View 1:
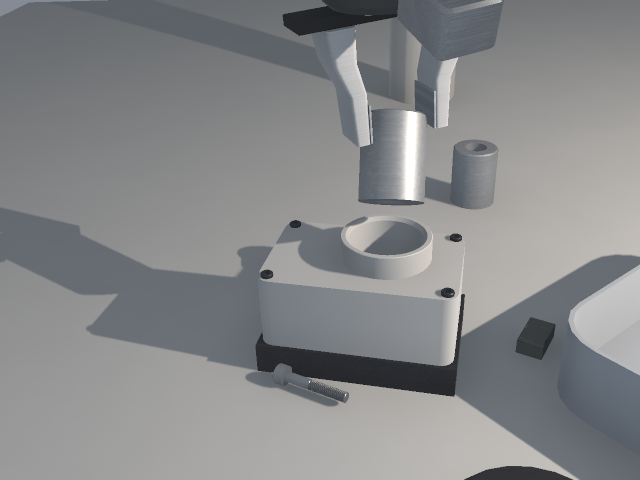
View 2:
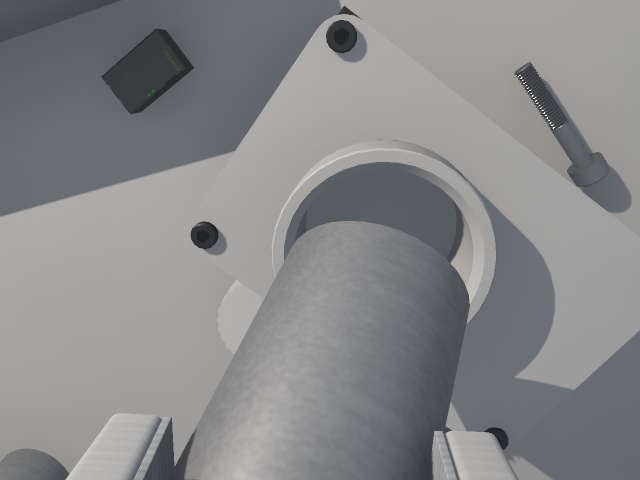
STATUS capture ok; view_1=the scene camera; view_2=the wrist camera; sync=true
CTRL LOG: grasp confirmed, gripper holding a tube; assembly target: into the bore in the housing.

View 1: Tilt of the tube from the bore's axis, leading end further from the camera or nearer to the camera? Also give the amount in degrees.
32° nearer
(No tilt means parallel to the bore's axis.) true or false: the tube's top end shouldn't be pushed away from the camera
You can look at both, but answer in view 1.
true
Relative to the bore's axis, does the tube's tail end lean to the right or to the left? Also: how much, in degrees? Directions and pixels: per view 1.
1° right
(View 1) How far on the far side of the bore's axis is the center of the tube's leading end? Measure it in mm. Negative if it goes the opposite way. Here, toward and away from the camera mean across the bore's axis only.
-0.4
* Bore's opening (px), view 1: [386, 234]
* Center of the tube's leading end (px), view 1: [391, 202]
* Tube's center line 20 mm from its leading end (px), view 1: [392, 164]
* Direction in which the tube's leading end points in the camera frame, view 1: [-0.04, 1.00, -0.04]
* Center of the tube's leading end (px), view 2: [374, 290]
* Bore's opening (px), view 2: [382, 260]
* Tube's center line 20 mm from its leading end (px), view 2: [341, 380]
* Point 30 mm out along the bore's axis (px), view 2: [385, 321]
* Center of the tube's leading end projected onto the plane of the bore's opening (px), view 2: [373, 254]
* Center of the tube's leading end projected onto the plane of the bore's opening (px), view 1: [390, 234]
